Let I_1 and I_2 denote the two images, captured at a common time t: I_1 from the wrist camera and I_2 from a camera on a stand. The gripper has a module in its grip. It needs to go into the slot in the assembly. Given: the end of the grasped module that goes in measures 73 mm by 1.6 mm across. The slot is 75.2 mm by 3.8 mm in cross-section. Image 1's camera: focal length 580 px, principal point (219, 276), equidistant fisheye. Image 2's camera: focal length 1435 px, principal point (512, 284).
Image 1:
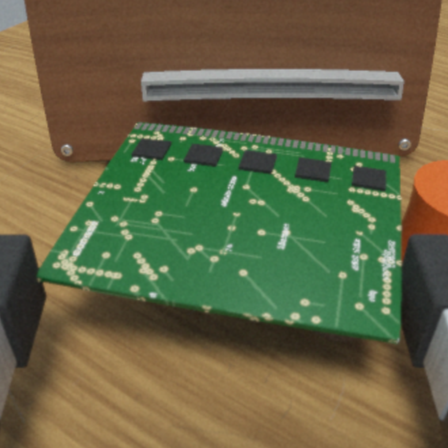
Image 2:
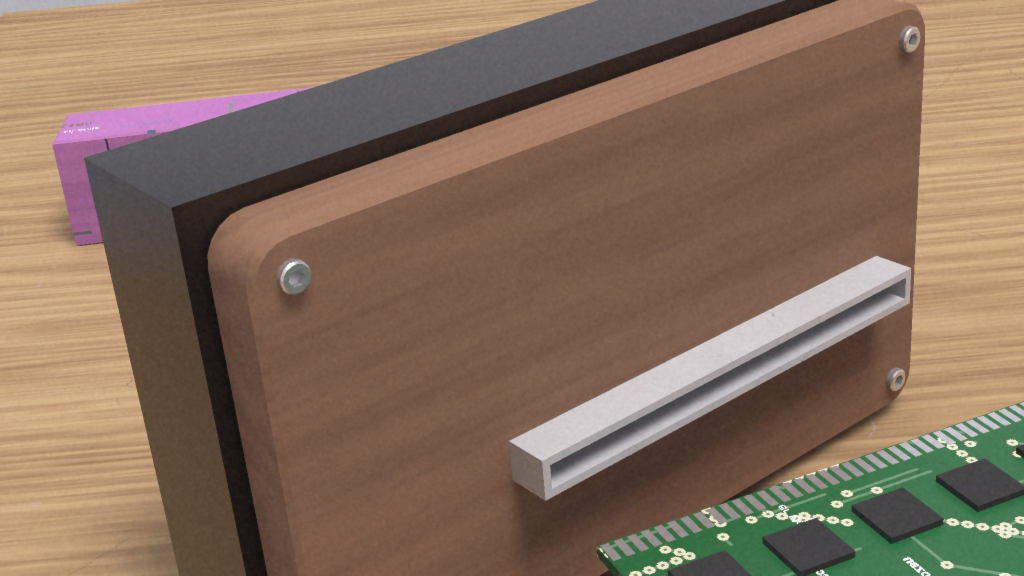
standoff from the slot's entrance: 19 mm
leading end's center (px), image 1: (265, 138)
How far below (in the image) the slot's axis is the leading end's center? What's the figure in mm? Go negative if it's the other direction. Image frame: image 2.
7
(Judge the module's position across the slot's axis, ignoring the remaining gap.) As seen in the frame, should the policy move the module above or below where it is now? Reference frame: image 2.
Above
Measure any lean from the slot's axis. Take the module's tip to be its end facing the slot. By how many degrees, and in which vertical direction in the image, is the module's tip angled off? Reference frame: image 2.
9° up
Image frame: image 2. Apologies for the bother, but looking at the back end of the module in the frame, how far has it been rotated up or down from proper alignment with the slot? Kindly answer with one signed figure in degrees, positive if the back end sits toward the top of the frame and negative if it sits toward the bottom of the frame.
-9°
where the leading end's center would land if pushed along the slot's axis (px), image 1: (261, 107)
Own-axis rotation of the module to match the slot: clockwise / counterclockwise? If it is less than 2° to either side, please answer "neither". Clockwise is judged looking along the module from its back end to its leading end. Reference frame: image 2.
neither
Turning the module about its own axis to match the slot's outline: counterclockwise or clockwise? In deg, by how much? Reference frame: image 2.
1° counterclockwise
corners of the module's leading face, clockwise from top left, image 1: (142, 122), (394, 154), (393, 159), (143, 127)
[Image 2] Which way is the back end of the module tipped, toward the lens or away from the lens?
Toward the lens
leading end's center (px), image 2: (827, 471)
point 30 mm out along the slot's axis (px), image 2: (913, 451)
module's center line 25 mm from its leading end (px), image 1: (247, 190)
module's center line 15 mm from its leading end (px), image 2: (897, 528)
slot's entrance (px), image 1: (274, 87)
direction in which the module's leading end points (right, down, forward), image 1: [0.23, -0.68, 0.69]
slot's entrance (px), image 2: (745, 373)
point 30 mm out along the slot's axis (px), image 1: (284, 137)
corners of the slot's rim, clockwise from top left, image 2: (550, 465), (906, 277), (905, 298), (552, 489)
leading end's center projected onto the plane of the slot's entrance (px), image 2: (727, 421)
